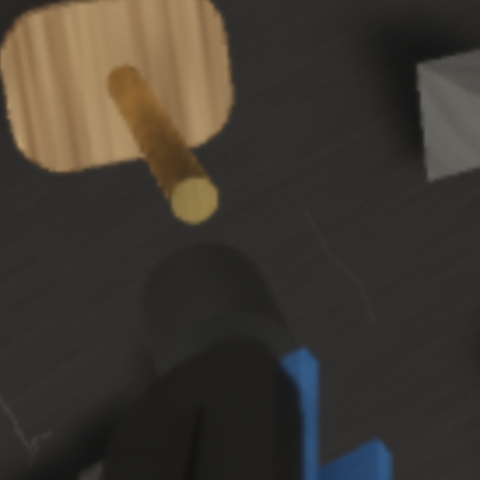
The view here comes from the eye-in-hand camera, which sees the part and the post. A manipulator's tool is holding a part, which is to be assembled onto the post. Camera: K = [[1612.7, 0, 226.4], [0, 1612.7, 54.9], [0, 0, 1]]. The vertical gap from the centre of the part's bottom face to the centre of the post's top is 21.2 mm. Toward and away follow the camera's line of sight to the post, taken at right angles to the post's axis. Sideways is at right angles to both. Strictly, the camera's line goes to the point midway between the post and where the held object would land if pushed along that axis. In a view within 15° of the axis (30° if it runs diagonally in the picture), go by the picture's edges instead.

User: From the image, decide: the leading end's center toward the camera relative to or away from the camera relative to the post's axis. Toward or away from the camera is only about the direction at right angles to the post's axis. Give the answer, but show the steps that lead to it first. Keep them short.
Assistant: Leading end at (203, 301), post at (194, 200)
Gap along the axis ≈ 21.2 mm
Pushed straight on, it lands at (166, 229)
Its miss has a component of 11.1 px away from the camera
Scale that way ≈ 8.26 px/mm
Offset = 11.1 / 8.26 = 1.3 mm
=> away
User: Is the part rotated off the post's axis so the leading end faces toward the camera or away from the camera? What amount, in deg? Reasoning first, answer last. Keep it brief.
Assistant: Leading end at (203, 301)
10 mm back along its center line: (221, 345)
If it were straight, that would be at (225, 342)
The difference has a component of 0.6 px away from the camera
At about 9.59 px/mm, that's 0.6 / 9.59 = 0.1 mm
Its tail end leans asin(0.1 / 10) = 1° that way, so its leading end points toward the camera
=> 1° toward
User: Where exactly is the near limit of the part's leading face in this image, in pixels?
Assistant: (174, 250)
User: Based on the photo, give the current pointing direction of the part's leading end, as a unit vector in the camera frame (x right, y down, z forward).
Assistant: [-0.18, -0.27, 0.95]
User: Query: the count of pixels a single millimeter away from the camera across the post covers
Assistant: 8.3
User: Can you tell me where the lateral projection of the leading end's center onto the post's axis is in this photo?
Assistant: (235, 269)
